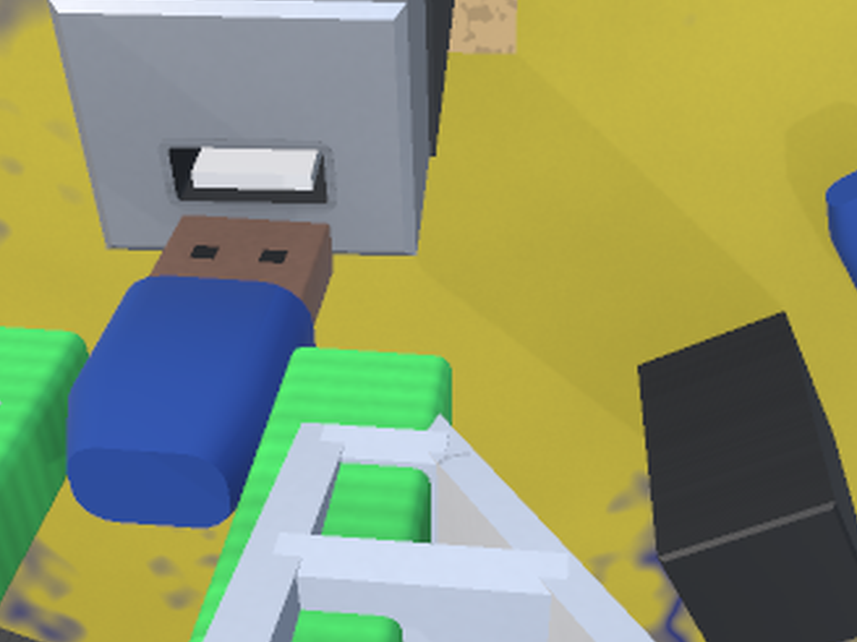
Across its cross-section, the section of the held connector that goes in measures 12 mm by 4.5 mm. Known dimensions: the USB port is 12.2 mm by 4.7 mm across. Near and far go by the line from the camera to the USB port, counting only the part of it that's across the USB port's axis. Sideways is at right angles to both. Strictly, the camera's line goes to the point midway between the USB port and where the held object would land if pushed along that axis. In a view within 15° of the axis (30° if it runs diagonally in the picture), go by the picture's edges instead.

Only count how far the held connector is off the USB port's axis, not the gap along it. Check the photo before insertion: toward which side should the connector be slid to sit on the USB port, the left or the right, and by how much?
The left, 2.4 mm
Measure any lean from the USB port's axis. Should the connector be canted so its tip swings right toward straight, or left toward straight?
Left
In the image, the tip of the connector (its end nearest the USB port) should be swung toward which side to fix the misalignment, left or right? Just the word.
left
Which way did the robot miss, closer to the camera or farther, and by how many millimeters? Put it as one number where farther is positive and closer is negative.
+4.1 mm
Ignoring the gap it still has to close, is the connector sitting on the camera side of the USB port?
No
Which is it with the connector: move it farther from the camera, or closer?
Move it closer to the camera, 4.1 mm.
